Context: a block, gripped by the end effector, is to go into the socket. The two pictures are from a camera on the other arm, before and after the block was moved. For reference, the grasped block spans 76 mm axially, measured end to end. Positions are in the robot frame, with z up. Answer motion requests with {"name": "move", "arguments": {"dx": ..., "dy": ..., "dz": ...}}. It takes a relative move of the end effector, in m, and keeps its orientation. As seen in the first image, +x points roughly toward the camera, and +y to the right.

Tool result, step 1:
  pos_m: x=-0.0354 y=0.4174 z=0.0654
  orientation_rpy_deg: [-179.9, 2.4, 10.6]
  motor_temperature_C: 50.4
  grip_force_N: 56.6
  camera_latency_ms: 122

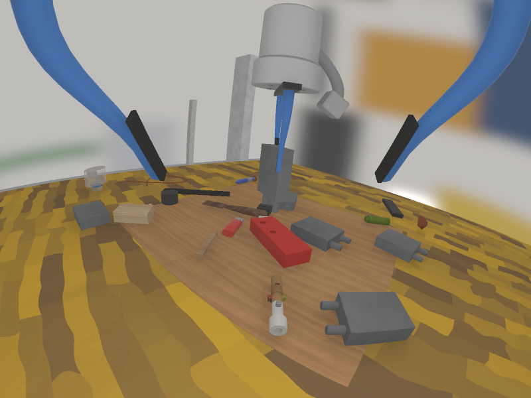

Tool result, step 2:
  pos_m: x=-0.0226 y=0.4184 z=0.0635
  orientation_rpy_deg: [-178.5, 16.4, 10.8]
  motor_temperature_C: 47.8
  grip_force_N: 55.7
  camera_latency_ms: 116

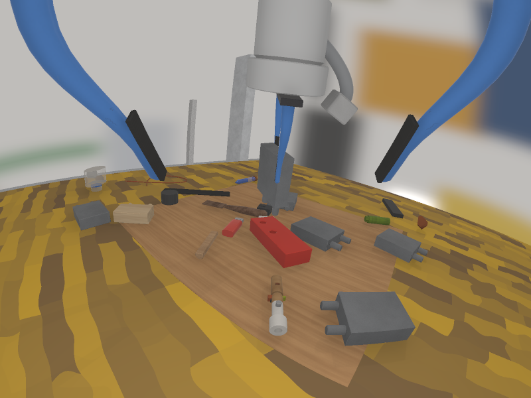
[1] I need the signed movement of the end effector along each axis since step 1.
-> x=0.0128 y=0.0010 z=-0.0019
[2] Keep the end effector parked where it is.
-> {"name": "move", "arguments": {"dx": 0.0000, "dy": 0.0000, "dz": 0.0000}}
